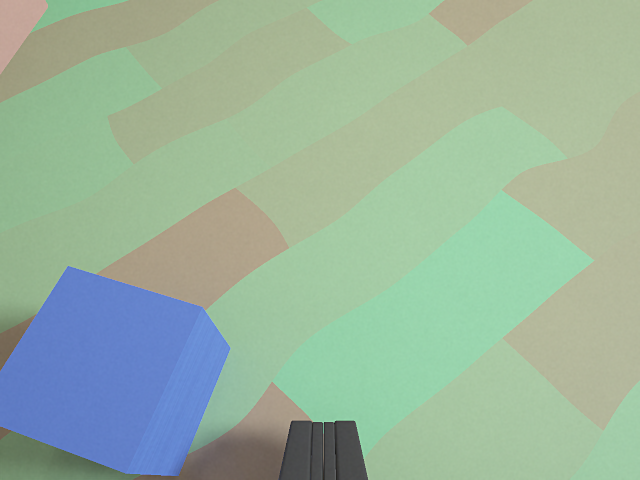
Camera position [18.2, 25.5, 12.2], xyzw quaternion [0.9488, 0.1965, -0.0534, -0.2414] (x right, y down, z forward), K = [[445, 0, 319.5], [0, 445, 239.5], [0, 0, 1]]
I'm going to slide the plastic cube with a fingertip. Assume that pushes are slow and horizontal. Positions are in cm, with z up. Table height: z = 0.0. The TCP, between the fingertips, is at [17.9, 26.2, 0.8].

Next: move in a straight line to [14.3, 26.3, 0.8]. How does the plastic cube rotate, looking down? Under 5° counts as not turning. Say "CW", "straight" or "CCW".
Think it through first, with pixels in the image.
The push goes from [323, 447] to [190, 376].
In the image, it goes mostly left.
The center of mass is at [125, 375]. Projected to the push's height, it's at [138, 382].
The push's line passes above the center of mass.
Pushing left, above the center of mass, turns it counterclockwise.
Answer: CCW
